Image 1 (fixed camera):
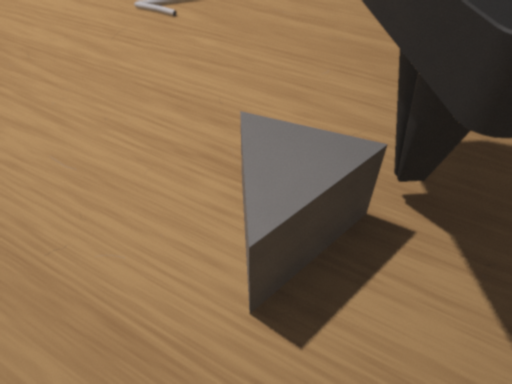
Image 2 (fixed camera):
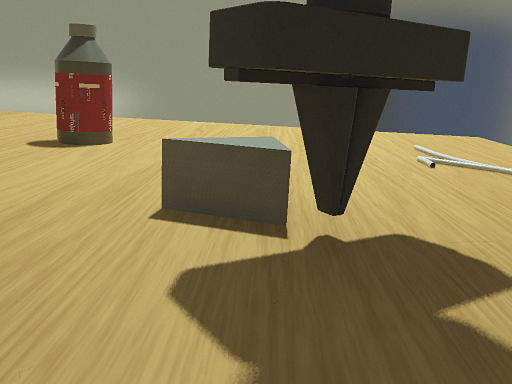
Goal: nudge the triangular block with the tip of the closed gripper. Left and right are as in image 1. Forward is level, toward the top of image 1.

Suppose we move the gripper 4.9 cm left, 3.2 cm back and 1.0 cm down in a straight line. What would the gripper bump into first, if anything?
The triangular block
